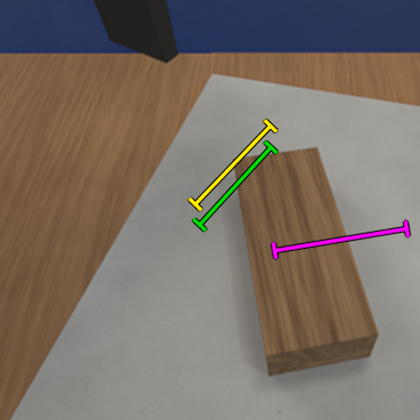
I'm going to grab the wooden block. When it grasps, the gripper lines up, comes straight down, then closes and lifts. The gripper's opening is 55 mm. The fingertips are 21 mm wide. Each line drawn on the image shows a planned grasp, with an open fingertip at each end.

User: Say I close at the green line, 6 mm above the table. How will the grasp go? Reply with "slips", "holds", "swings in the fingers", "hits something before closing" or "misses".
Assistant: slips
